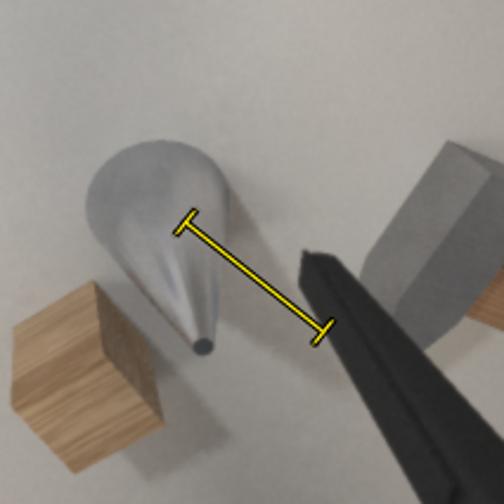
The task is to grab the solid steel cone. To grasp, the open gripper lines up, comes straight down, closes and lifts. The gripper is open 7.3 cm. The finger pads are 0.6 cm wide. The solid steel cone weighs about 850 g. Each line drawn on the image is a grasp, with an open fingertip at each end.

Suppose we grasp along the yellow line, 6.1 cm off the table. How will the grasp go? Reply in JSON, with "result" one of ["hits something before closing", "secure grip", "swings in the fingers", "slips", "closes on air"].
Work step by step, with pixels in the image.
Open fingertips: [185, 222] and [323, 331]
Way in: clear.
Between the pads: nothing. They close 0.6 cm to the side of it.
Answer: {"result": "closes on air"}
